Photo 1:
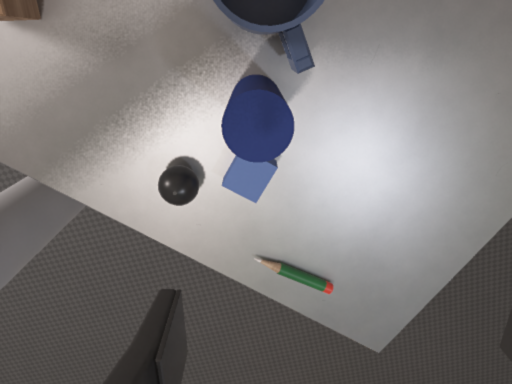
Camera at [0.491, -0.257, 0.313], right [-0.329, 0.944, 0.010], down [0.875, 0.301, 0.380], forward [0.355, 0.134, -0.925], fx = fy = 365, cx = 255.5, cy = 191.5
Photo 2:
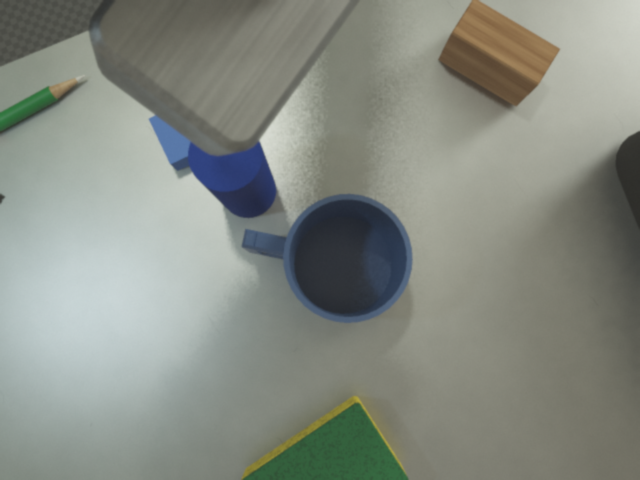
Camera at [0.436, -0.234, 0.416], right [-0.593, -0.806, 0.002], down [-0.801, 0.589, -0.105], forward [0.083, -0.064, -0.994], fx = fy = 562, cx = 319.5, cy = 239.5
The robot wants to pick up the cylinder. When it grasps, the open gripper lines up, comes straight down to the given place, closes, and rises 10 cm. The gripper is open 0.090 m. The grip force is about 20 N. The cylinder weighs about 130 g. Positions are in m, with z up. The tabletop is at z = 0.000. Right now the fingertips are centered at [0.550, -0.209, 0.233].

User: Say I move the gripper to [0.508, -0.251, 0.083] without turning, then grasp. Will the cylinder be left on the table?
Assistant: Yes.

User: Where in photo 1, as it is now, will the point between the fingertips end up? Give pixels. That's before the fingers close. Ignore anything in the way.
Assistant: [253, 74]

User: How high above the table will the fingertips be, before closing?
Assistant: 0.083 m
